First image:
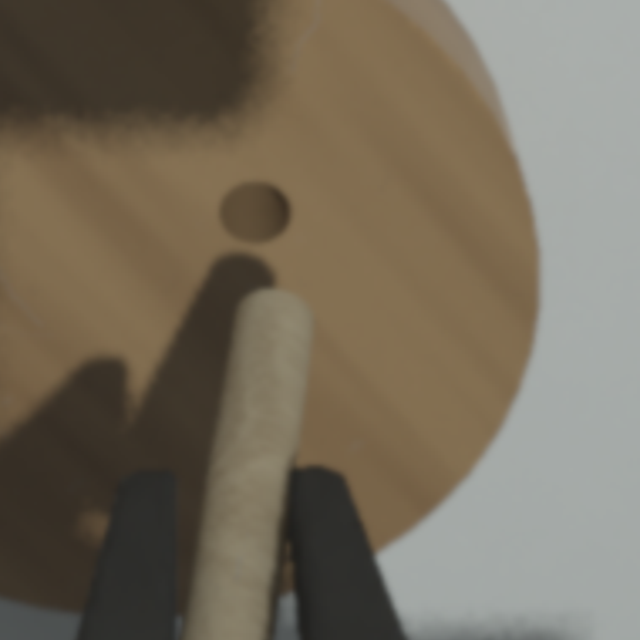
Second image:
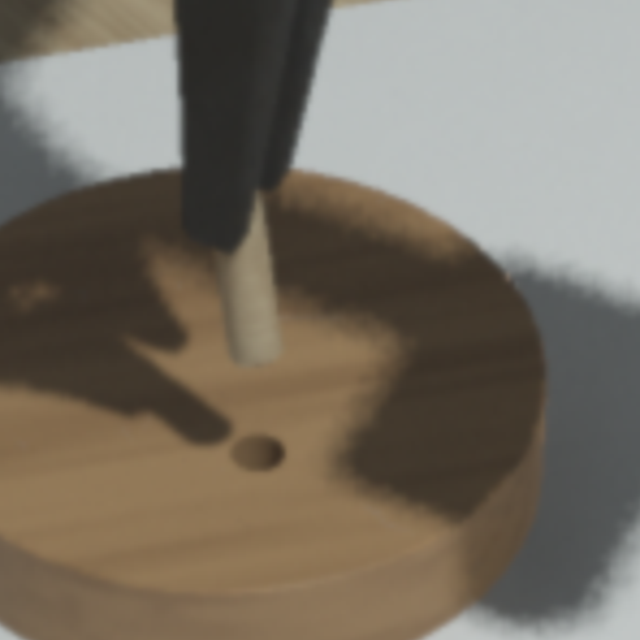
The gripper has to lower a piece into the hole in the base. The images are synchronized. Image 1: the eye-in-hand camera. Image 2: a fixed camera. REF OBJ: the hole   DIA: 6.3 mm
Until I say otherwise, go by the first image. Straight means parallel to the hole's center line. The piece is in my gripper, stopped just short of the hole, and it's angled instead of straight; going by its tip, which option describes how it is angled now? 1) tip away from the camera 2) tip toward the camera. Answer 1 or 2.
2

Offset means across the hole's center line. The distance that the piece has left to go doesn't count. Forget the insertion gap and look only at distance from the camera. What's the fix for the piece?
Move it away from the camera.

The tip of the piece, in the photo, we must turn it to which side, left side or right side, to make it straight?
left

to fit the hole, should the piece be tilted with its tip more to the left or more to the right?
left

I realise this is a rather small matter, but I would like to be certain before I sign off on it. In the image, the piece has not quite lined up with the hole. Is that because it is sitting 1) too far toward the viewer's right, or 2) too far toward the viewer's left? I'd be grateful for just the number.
1

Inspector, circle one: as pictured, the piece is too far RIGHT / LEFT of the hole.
Right

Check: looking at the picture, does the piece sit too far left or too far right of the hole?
Too far right
